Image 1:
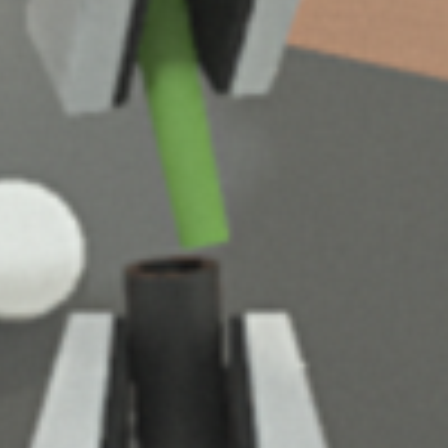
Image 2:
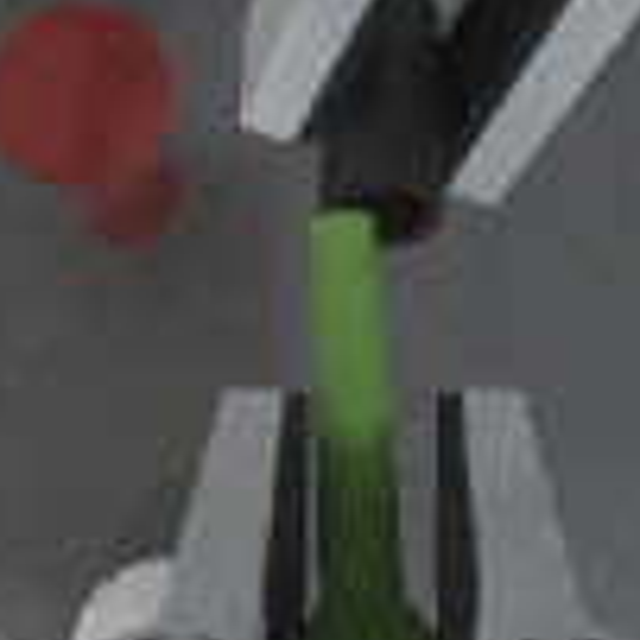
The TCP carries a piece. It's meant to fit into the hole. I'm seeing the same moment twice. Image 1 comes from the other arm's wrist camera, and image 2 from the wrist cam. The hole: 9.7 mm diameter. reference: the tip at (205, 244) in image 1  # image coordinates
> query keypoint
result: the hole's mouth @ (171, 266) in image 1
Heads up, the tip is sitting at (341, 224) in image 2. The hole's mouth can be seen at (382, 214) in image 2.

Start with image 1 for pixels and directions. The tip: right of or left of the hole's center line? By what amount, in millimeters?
right, 5.0 mm

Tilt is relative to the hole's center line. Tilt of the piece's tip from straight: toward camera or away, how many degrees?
Toward, 10°

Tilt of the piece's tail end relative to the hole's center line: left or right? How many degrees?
left, 8°

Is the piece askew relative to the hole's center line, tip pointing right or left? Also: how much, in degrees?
right, 8°
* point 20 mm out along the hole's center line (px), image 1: (161, 124)
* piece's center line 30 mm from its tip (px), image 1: (161, 34)
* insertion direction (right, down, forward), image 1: [0.07, 0.99, 0.13]
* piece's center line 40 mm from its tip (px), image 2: (362, 594)
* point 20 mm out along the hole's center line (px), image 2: (382, 374)
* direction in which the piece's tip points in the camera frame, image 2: [-0.03, -0.91, 0.42]
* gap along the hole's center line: 2.9 mm
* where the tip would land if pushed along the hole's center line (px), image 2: (341, 201)
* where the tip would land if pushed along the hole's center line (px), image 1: (206, 264)

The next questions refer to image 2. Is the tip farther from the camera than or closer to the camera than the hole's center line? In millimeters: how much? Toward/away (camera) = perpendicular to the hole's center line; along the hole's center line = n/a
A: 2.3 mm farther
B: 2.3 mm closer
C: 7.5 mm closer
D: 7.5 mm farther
B

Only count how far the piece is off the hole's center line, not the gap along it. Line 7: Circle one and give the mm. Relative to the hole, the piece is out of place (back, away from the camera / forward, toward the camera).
Forward, toward the camera, 2.3 mm
